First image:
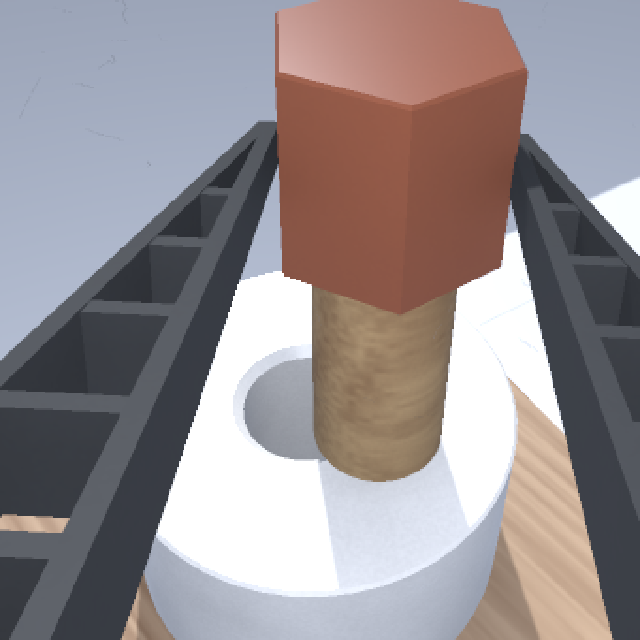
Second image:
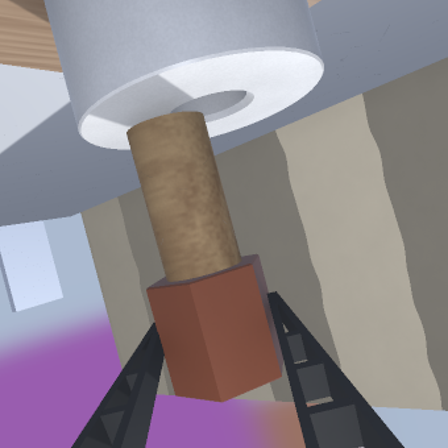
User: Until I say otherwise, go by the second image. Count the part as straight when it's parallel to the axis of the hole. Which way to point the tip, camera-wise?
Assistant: Away from the camera.
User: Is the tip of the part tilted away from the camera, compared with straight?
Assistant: No
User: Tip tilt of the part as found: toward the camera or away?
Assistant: As found, the tip is tilted 2.9° toward the camera.
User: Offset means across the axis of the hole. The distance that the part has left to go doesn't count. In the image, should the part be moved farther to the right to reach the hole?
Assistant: Yes
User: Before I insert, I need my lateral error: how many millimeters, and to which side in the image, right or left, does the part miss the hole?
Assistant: 15 mm, left
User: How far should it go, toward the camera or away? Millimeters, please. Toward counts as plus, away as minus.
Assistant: -7 mm
